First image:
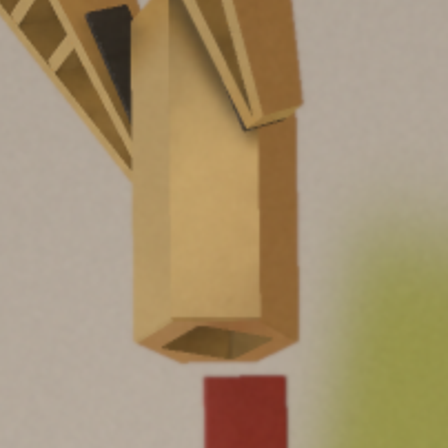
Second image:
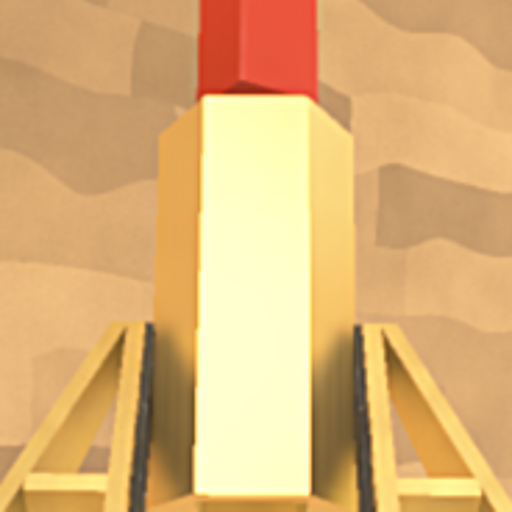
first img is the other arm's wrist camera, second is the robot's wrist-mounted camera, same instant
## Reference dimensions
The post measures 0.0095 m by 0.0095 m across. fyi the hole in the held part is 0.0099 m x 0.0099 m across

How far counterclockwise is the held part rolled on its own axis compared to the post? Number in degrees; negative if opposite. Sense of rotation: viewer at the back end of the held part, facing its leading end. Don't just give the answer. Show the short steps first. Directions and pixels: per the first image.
Across its leading end, its midline runs from x=151, y=332 to x=277, y=353
Matched to the post, that would run from x=144, y=344 to x=288, y=342
So it's rolled about 31° counterclockwise
Answer: 31
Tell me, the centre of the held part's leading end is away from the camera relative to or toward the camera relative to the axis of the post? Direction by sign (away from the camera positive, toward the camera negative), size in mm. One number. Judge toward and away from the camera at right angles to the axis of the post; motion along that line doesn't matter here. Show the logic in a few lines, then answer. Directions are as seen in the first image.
The first image: leading end at x=216, y=343, post at x=245, y=386
The second image: leading end at x=256, y=133, post at x=256, y=109
Let g be the gap along the axis, d the offset away from the first image's camera, and s the offset to the right in the first image
s ≈ -3.2 mm
In the first image it looks 4.9 mm out along the axis: 0.97 g - 0.26 d = 4.9
In the second image it looks 0.0 mm across the axis (right is positive): 0.86 d - 0.5 s = 0.0
Solving: g = 4.6 mm, d = -1.9 mm
Answer: -1.9
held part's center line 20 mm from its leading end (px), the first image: x=214, y=172
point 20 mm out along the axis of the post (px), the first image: x=243, y=217
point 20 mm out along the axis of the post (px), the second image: x=254, y=292
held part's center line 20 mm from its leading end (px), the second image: x=254, y=324
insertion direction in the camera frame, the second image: [0.01, -0.95, 0.30]
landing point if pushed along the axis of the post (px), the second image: x=256, y=92
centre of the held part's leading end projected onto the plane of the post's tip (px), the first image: x=217, y=382
